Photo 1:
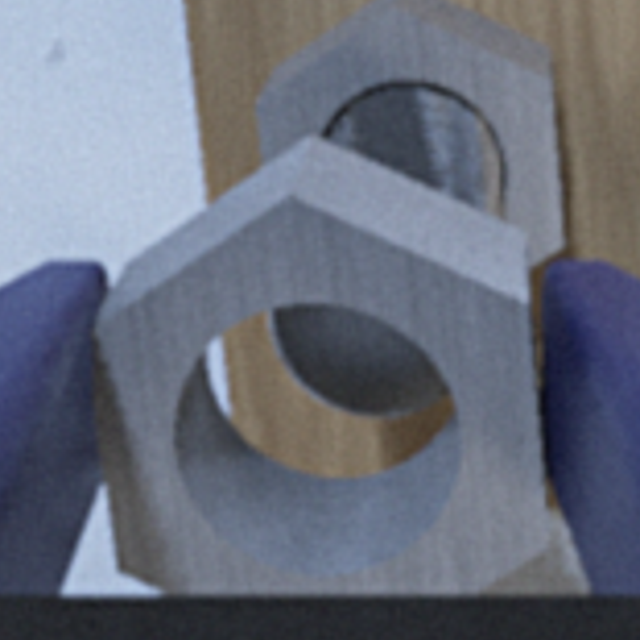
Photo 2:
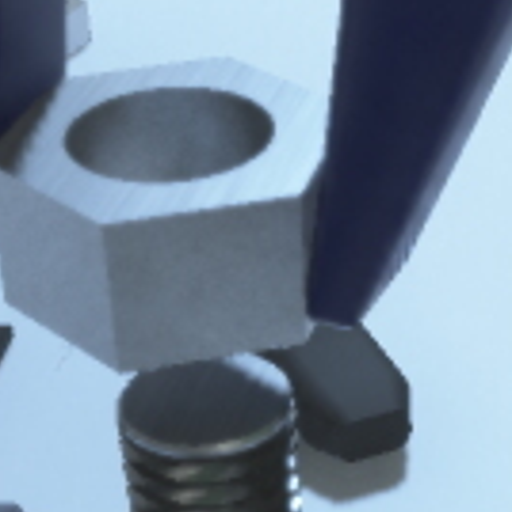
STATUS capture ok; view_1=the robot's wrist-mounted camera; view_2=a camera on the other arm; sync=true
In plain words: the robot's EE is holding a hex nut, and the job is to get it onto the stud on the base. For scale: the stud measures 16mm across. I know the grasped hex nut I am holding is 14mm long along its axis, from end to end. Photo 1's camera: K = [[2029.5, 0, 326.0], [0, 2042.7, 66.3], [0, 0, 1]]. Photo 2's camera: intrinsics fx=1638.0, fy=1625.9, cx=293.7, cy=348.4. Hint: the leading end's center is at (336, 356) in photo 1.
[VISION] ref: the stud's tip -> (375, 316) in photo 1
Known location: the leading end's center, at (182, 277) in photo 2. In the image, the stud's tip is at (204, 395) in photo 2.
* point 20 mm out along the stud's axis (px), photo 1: (348, 430)
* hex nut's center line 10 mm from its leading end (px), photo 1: (322, 416)
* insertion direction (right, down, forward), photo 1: [0.11, -0.22, 0.97]
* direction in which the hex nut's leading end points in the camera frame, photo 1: [0.09, -0.22, 0.97]
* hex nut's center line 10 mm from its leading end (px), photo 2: (173, 172)
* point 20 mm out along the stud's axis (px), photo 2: (183, 194)
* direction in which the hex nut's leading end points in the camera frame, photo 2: [0.03, 0.82, 0.57]
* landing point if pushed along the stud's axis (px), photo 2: (193, 384)
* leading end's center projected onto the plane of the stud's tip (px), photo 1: (352, 298)
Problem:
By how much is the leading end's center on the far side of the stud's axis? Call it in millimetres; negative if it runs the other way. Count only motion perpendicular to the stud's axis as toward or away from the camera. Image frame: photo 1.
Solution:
-1
